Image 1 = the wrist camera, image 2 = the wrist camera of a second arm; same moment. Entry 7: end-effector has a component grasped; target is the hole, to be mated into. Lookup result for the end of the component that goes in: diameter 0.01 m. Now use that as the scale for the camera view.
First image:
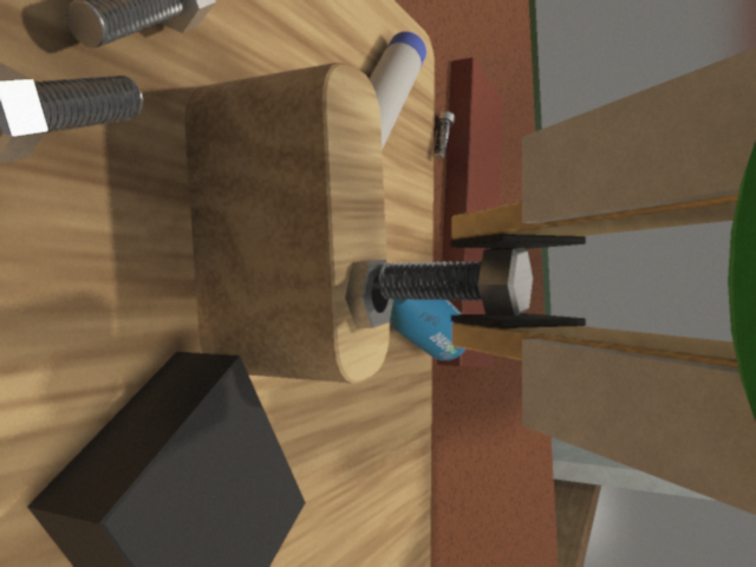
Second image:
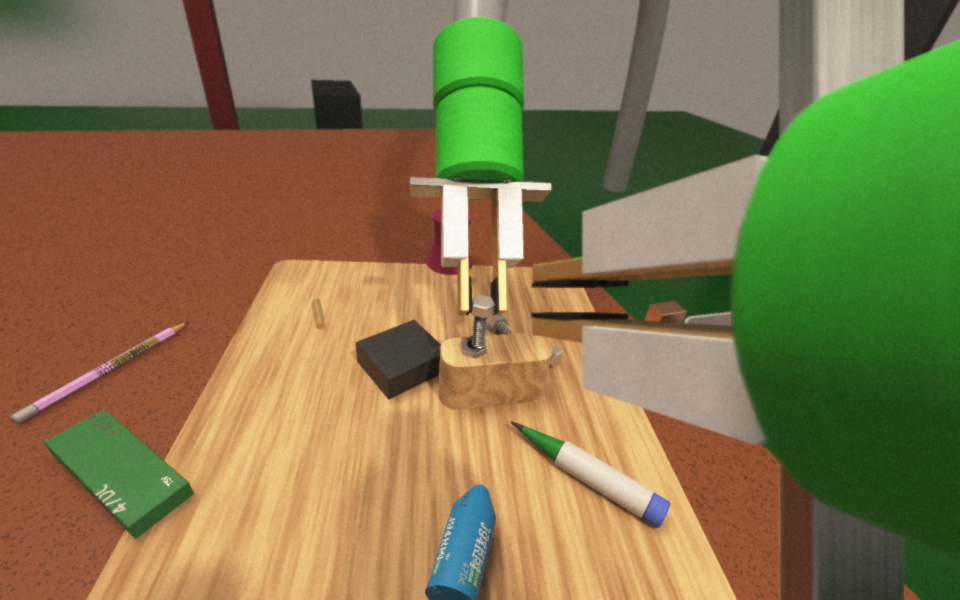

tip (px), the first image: x=387, y=281
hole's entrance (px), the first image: x=380, y=293
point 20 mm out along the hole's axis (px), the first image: x=452, y=293
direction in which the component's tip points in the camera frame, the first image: [-0.87, 0.00, 0.49]
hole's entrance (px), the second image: x=473, y=344
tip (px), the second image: x=478, y=344
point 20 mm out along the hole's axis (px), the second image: x=476, y=322
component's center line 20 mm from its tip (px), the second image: x=480, y=321
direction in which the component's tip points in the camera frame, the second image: [-0.08, 0.85, 0.52]
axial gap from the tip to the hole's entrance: 1 mm
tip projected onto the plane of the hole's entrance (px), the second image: x=478, y=345
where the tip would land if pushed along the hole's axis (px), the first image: x=382, y=281

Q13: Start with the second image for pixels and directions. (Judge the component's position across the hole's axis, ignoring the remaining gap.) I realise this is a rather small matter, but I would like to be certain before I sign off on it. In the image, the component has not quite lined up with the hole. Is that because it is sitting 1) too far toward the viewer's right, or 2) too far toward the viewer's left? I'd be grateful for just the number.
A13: 1

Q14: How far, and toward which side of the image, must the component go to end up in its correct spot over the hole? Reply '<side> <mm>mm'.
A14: left 3mm

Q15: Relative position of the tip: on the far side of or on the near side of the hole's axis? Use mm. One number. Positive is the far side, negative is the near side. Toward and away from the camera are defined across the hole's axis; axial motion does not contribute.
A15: -1

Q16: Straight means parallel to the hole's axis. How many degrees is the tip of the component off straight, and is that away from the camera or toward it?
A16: 3°, toward the camera

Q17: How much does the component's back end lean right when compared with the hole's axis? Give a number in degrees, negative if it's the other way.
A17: -1
